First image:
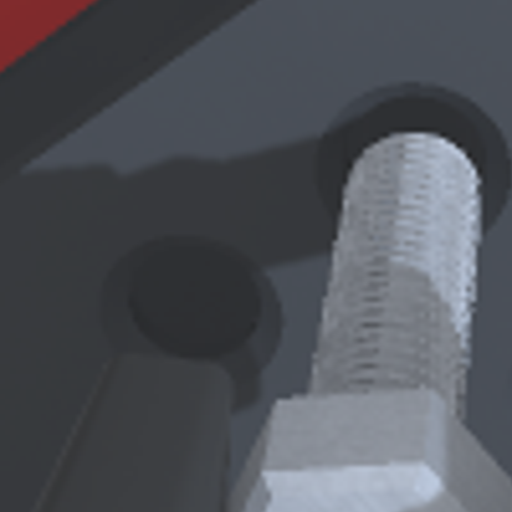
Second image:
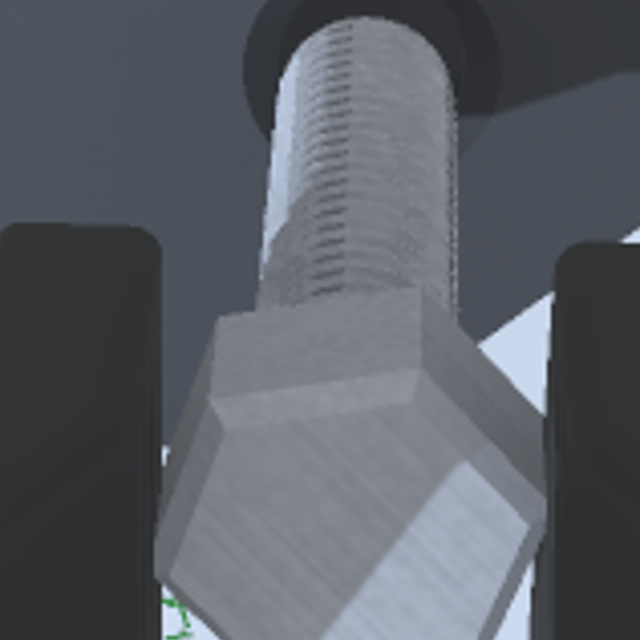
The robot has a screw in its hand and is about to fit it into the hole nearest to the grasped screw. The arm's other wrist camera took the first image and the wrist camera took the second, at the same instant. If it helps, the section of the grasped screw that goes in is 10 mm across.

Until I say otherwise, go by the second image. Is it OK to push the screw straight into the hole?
Yes. It's lined up and straight, so push it straight in.
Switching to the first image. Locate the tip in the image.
(414, 190)
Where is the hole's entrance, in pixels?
(413, 173)
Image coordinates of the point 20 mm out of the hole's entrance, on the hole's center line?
(392, 314)
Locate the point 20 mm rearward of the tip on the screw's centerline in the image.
(394, 335)
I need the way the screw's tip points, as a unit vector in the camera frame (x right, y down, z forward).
[0.12, -0.58, 0.80]
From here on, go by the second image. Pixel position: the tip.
(366, 95)
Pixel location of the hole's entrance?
(371, 73)
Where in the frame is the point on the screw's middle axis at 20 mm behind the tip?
(359, 260)
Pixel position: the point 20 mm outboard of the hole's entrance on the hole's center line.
(366, 233)
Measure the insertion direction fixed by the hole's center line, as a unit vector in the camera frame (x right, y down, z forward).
[0.03, -0.55, 0.83]
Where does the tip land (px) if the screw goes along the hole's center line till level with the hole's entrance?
(366, 75)
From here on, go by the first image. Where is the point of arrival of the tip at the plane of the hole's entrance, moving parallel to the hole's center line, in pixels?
(416, 172)
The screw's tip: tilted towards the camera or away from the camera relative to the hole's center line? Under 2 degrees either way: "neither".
neither
